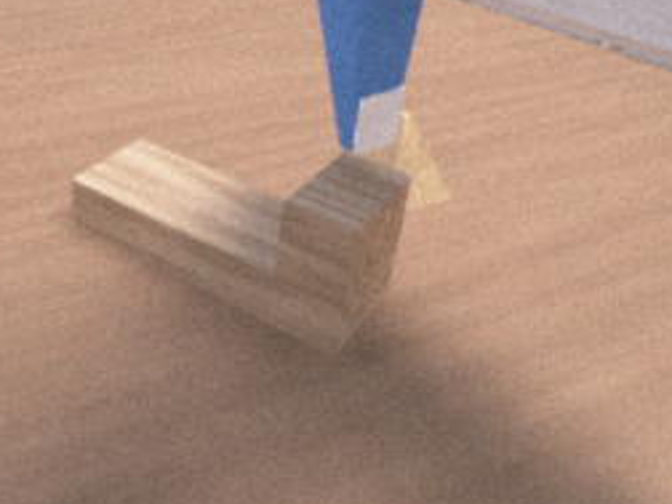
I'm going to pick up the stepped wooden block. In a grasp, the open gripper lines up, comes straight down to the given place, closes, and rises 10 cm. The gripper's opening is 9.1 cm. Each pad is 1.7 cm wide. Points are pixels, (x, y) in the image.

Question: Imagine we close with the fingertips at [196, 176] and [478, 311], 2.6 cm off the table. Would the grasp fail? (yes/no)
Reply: no
